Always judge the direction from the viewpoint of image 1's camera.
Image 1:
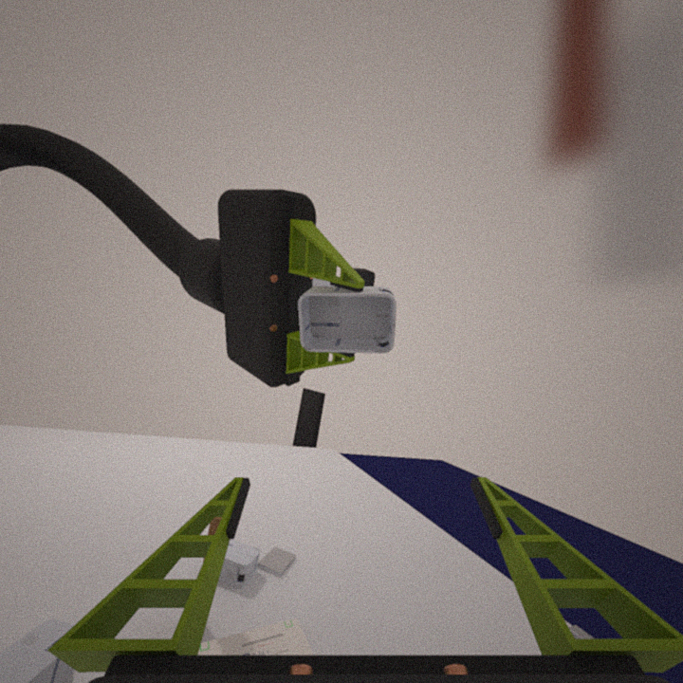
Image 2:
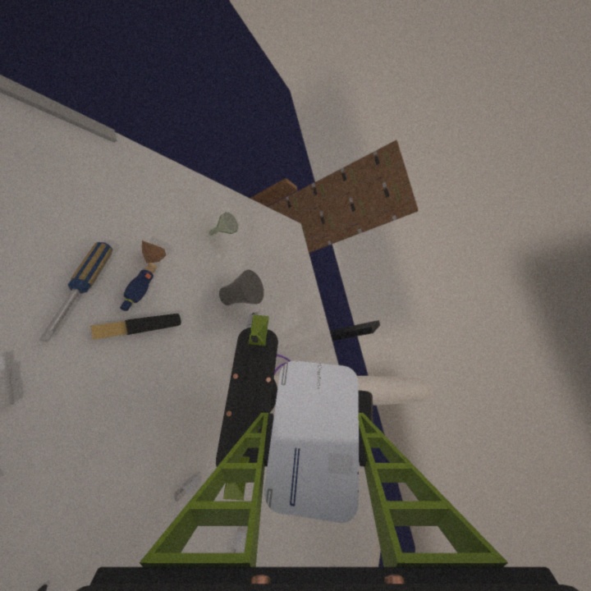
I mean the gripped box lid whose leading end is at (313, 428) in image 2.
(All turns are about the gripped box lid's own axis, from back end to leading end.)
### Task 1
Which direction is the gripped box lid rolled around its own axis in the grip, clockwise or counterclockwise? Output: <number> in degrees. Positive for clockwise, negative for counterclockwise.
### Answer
-6.3
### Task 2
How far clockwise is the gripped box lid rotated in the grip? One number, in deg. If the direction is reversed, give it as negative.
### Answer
-6.3
